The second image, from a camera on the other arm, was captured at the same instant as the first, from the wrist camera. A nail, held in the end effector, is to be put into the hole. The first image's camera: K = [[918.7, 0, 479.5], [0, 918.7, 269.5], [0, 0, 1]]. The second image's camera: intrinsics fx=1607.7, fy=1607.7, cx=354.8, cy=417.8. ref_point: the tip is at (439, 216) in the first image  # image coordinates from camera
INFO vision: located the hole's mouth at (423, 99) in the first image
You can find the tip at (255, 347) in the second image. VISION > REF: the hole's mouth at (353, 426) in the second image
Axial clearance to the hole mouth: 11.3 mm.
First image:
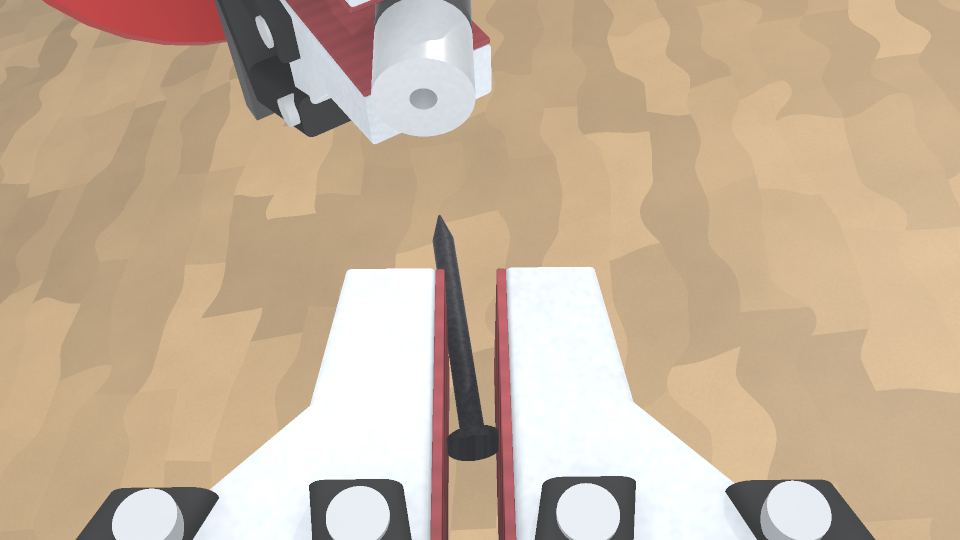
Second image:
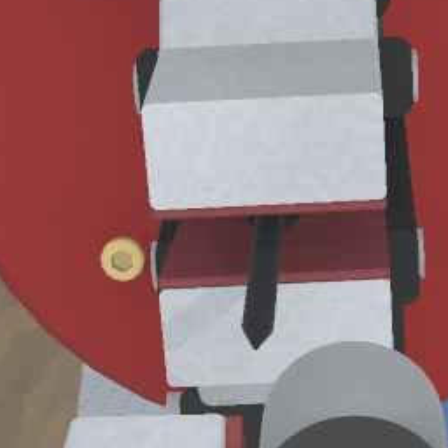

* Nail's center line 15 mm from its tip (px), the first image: (457, 330)
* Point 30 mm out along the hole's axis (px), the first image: (423, 328)
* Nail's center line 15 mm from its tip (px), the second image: (265, 261)
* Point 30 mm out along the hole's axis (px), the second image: (349, 279)
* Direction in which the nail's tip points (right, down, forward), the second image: [0.00, 0.48, -0.88]
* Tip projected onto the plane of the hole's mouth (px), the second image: (246, 410)
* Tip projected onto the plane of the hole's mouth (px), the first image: (438, 141)
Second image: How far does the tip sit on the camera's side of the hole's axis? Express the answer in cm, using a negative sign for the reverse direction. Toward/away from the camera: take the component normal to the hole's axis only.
+0.07
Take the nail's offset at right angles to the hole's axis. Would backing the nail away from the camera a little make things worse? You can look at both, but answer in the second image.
No
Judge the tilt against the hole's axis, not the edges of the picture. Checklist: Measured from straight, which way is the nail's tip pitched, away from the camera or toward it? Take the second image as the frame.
The tip is pitched 6° away from the camera.
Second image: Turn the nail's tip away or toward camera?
toward
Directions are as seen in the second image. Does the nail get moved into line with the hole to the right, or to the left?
right
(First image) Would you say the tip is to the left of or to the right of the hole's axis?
Right
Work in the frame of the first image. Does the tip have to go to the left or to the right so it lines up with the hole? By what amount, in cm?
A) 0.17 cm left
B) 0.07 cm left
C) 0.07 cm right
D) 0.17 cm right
A
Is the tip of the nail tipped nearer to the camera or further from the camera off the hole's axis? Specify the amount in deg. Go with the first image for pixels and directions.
1° further
